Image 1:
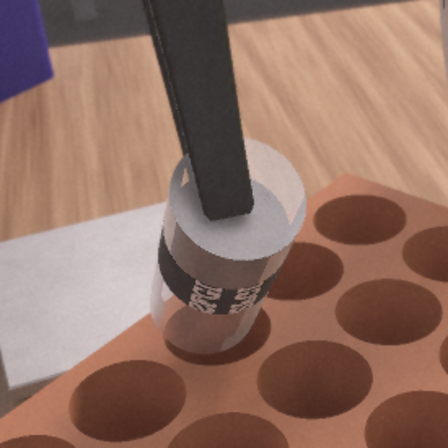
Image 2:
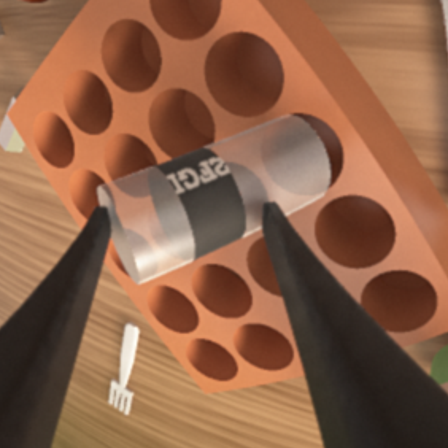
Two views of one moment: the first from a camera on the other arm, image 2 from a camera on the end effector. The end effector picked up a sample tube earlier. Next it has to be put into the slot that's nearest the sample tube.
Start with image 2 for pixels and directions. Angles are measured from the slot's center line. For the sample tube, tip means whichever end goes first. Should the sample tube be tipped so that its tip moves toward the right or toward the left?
Its tip should move toward the left.
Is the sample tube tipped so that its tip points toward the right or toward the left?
Its tip points toward the right.
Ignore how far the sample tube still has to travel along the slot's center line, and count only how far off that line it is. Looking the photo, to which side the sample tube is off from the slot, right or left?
Right
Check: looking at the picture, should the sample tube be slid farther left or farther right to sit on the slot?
Farther left
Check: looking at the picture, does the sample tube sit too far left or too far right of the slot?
Too far right
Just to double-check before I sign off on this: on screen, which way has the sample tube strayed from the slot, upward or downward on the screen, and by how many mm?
Upward, 2.7 mm
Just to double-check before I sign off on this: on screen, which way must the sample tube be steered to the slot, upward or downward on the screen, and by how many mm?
Downward, 2.7 mm
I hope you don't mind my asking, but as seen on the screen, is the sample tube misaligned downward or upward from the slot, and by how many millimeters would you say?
Upward, 2.7 mm
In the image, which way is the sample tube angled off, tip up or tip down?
Tip up
